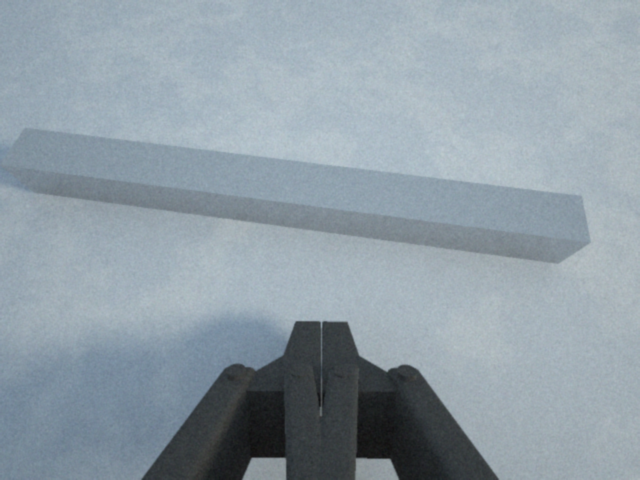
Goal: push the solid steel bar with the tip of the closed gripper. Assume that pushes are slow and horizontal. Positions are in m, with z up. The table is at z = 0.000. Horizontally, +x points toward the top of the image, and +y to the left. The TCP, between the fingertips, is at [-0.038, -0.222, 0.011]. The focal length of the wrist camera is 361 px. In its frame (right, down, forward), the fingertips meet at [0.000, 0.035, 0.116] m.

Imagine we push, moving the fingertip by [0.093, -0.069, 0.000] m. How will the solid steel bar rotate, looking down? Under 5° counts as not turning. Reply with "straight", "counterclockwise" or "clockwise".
counterclockwise

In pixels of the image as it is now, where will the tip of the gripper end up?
[479, 127]

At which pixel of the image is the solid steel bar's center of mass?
[285, 194]

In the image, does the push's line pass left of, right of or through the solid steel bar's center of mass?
Right of it

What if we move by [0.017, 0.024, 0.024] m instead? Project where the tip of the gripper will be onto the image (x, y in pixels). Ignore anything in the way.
[236, 271]

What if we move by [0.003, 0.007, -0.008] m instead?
[302, 343]

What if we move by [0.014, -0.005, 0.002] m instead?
[336, 304]
